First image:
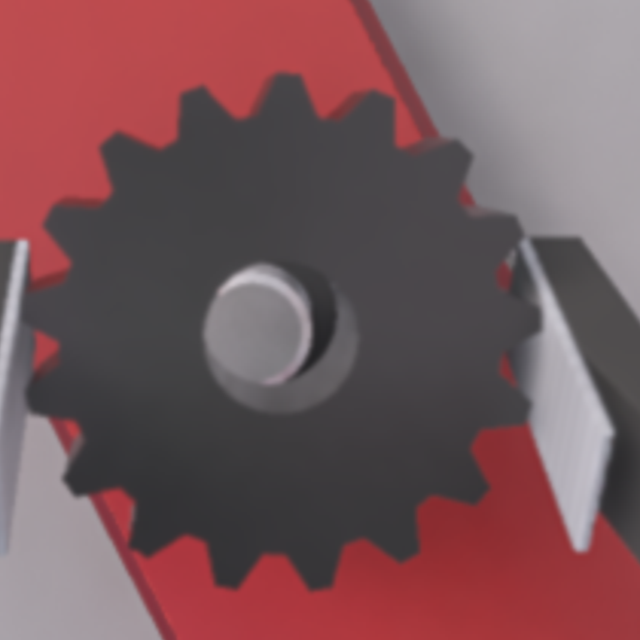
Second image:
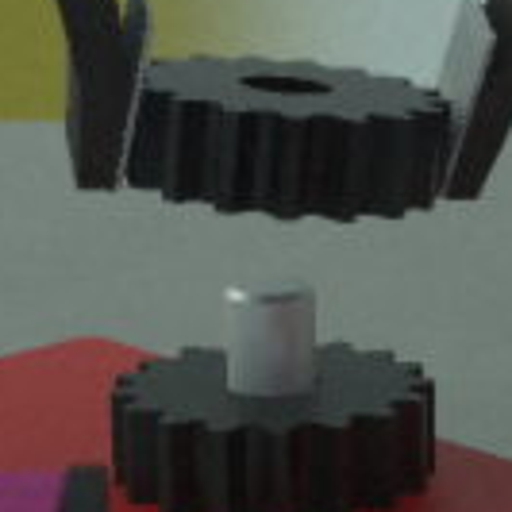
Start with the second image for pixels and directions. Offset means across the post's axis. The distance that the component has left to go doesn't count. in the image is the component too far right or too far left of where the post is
too far right
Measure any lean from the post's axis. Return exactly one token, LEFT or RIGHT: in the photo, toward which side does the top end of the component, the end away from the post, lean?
RIGHT
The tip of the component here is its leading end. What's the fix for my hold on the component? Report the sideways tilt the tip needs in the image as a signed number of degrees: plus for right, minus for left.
6.3°
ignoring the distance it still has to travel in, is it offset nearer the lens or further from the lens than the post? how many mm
further from the lens, 4 mm
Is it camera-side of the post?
No.
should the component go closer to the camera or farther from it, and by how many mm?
closer to the camera, 4 mm
